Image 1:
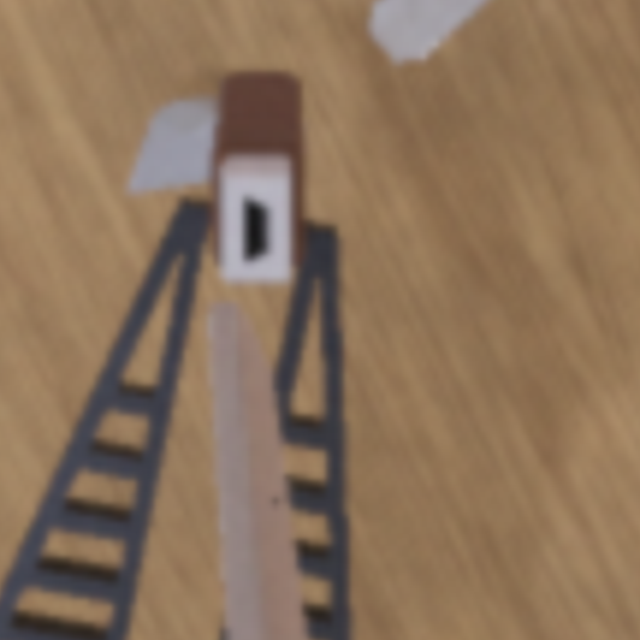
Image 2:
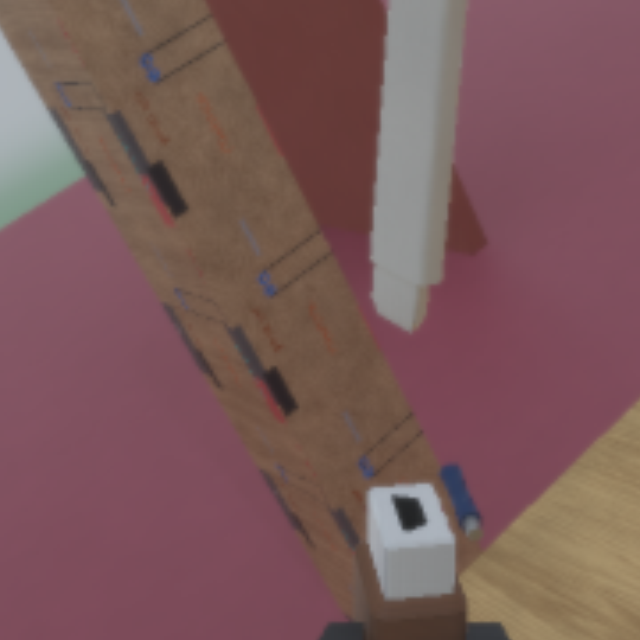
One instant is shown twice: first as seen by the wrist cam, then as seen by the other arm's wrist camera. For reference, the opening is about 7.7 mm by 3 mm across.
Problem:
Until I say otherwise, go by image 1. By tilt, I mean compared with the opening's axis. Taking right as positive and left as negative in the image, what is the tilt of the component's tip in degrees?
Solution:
-4°
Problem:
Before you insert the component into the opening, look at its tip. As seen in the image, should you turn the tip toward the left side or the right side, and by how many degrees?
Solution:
The right side, 4 degrees
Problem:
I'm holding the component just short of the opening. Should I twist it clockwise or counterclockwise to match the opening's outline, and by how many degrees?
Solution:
Clockwise, 26 degrees.
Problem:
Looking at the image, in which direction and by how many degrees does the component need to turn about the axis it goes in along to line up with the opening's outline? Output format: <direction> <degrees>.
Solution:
clockwise 26
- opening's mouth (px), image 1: [257, 230]
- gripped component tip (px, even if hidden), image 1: [237, 323]
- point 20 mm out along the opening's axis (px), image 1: [254, 298]
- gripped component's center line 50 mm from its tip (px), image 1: [263, 591]
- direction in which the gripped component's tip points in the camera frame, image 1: [-0.06, -0.29, 0.95]
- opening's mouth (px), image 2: [410, 512]
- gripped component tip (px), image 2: [401, 321]
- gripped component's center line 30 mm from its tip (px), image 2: [425, 21]
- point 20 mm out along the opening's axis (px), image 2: [413, 340]
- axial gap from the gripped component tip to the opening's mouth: 22.8 mm
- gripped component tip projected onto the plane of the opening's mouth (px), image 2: [398, 520]
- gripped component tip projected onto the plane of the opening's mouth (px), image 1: [242, 242]
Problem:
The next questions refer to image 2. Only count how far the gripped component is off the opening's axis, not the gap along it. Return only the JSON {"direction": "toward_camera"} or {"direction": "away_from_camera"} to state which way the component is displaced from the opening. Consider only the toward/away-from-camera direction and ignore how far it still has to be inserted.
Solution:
{"direction": "toward_camera"}
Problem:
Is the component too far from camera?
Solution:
No
